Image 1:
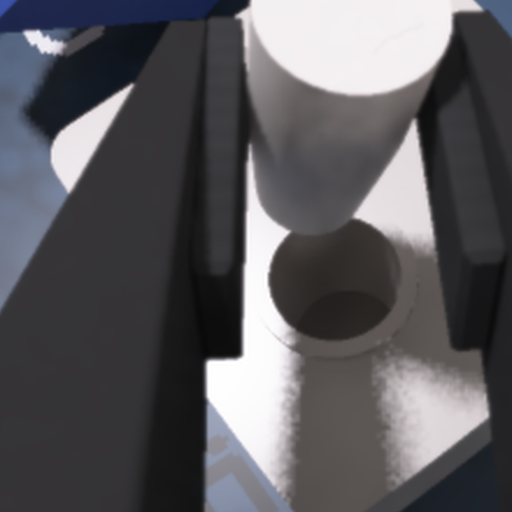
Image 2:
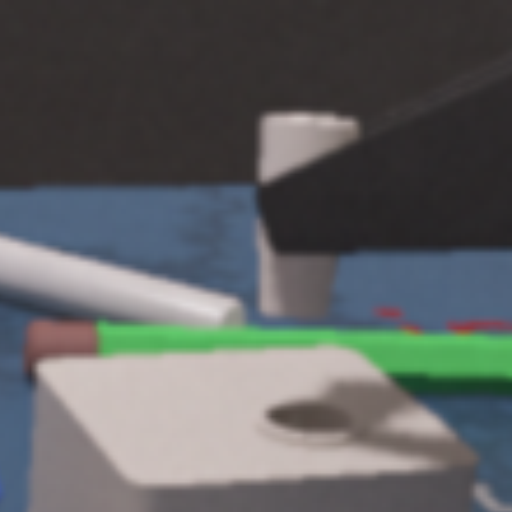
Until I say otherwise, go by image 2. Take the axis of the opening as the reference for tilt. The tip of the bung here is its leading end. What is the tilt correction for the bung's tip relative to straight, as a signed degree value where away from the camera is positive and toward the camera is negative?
+11°

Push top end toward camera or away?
toward

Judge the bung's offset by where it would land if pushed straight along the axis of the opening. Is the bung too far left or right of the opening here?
left

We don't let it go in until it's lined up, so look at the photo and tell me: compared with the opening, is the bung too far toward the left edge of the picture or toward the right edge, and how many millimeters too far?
Toward the left edge, 3 mm
